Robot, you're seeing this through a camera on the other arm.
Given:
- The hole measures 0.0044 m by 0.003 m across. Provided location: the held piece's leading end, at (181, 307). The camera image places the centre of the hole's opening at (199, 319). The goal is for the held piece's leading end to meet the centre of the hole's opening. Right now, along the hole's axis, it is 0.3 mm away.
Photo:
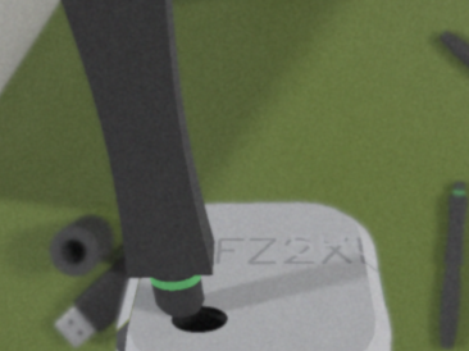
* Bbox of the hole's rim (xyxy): [171, 305, 227, 333]
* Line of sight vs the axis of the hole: 48°
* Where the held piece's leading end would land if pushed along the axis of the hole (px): (181, 310)
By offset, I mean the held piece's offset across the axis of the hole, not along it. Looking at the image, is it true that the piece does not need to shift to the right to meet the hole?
No
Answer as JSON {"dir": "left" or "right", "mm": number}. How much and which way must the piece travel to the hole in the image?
{"dir": "right", "mm": 1.3}
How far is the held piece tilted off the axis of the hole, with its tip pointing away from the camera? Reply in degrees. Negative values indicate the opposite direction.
8
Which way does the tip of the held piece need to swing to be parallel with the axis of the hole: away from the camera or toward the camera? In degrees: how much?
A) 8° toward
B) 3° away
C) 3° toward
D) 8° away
A
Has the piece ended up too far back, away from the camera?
Yes
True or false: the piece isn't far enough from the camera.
False
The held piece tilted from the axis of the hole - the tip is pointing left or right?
Right
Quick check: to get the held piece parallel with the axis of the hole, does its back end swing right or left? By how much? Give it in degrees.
Right, 3°
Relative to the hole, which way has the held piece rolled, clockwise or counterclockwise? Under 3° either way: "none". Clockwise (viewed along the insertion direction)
none
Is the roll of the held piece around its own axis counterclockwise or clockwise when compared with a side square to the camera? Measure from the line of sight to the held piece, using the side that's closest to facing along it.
Clockwise
